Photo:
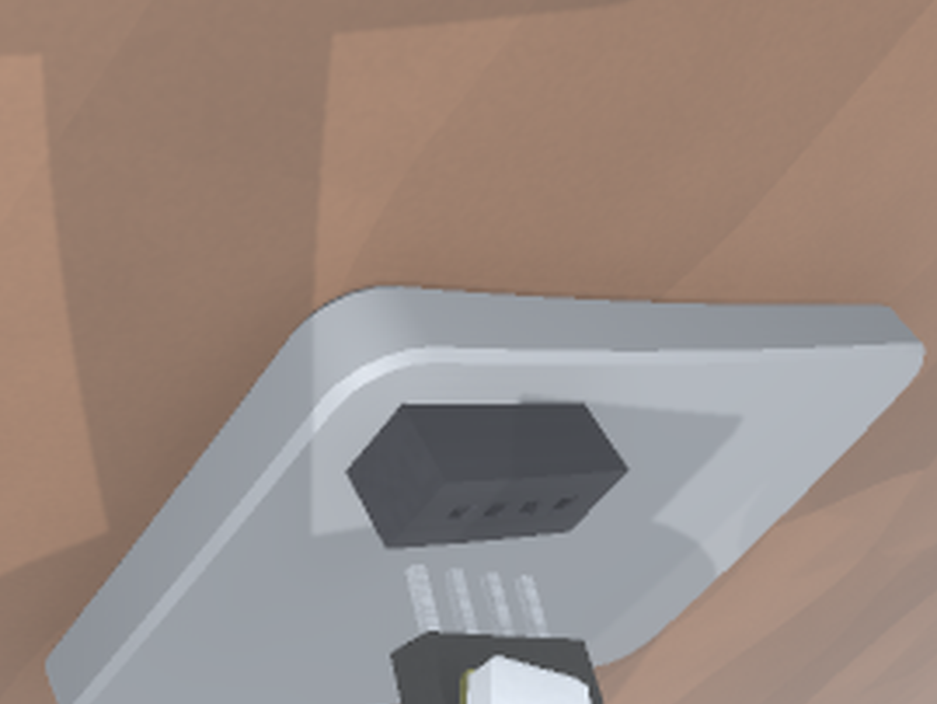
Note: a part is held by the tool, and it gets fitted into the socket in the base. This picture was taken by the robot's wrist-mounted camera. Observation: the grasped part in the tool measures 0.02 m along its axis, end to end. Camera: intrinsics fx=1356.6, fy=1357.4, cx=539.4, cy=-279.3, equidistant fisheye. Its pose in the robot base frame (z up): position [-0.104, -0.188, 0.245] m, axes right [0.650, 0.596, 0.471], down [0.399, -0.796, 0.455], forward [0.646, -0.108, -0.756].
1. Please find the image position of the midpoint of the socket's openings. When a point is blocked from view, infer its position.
(513, 509)

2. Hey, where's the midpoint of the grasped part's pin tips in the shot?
(470, 573)

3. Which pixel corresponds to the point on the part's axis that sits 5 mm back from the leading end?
(485, 631)

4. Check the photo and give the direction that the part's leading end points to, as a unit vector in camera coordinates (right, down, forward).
[-0.25, -0.52, 0.82]

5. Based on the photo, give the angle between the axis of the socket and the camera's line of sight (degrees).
67°

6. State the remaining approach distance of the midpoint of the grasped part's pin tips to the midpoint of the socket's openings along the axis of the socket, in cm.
0.1 cm

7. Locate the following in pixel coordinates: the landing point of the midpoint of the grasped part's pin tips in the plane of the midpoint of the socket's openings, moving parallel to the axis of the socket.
(463, 561)

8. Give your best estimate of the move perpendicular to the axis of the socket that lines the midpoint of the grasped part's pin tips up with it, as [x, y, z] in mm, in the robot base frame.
[-0.6, 7.0, 0.0]

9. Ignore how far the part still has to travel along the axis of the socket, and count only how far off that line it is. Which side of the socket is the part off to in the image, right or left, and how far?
Left, 5 mm

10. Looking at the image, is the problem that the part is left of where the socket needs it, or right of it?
It's left of it.

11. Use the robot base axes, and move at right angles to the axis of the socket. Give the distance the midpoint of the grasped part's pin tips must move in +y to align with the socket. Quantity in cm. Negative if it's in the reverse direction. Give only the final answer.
0.7

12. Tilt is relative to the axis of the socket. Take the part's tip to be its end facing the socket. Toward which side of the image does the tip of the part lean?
Right

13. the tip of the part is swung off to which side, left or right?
right

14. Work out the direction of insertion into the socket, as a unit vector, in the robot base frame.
[0.00, 0.00, -1.00]

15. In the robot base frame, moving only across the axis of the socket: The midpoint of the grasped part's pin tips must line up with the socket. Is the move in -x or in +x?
-x

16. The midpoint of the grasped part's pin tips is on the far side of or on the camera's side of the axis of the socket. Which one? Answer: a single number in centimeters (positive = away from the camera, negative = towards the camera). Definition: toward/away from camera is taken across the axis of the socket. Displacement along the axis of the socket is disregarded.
0.5
